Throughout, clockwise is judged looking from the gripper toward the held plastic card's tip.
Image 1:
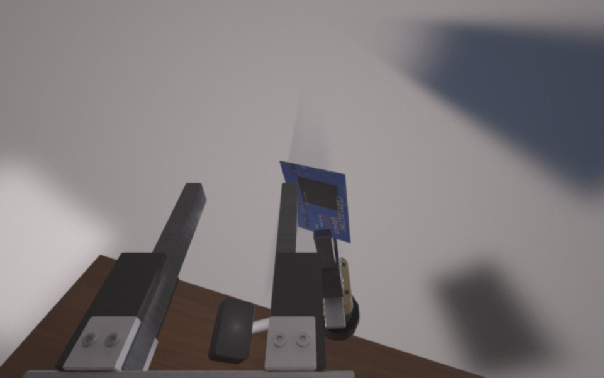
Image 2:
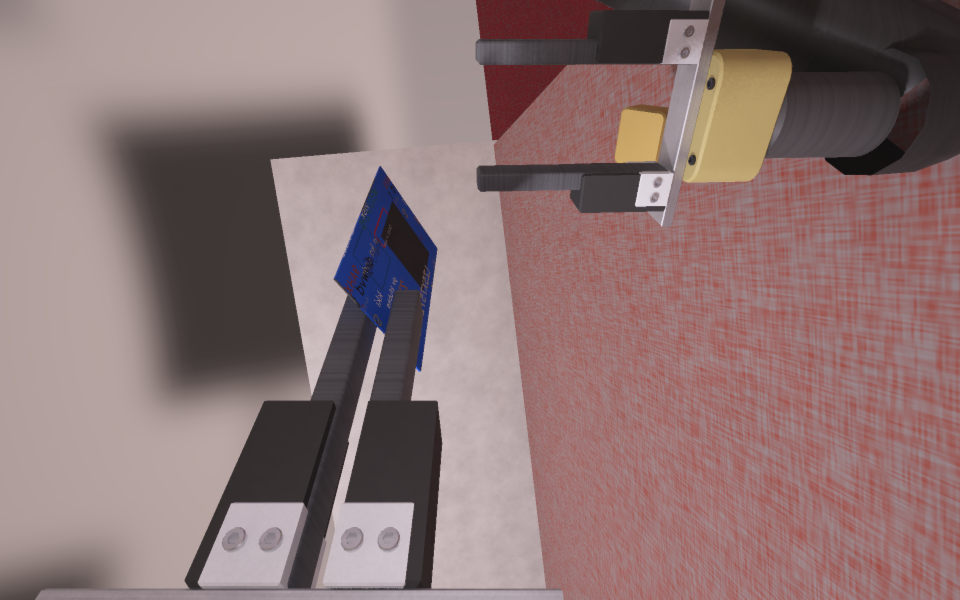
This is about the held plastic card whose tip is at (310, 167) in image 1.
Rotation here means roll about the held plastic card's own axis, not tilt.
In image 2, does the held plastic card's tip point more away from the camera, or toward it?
away
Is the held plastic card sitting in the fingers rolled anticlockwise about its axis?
yes
